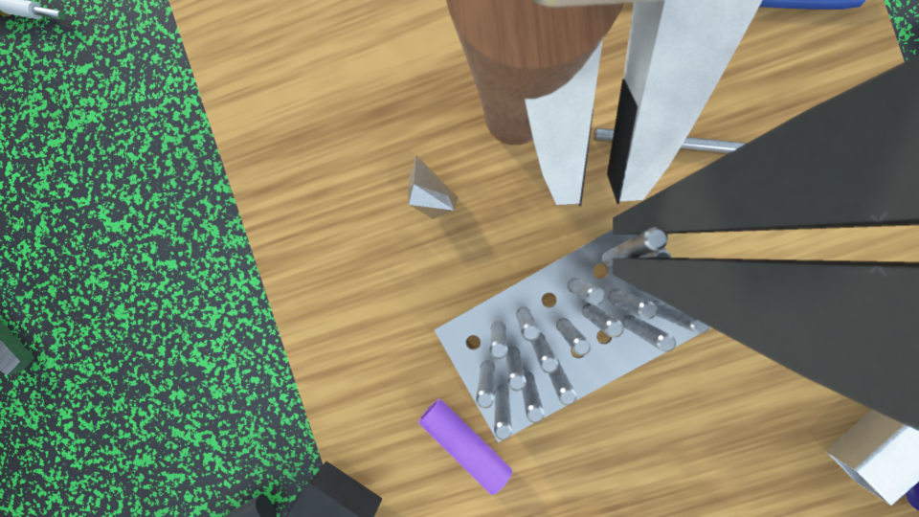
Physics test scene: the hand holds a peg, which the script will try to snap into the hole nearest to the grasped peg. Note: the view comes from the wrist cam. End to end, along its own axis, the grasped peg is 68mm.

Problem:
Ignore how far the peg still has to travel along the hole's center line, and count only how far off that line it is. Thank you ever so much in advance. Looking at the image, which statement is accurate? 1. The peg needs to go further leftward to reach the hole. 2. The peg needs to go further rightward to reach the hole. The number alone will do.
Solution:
1

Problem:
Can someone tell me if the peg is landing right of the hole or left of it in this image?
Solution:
It's landing right of it.

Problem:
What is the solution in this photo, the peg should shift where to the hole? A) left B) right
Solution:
A

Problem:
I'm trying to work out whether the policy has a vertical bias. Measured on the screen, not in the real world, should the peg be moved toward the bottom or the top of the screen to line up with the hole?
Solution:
Bottom

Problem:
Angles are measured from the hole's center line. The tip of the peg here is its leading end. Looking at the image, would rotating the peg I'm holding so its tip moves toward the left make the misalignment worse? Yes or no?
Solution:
No

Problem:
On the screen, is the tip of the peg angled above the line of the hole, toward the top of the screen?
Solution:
No
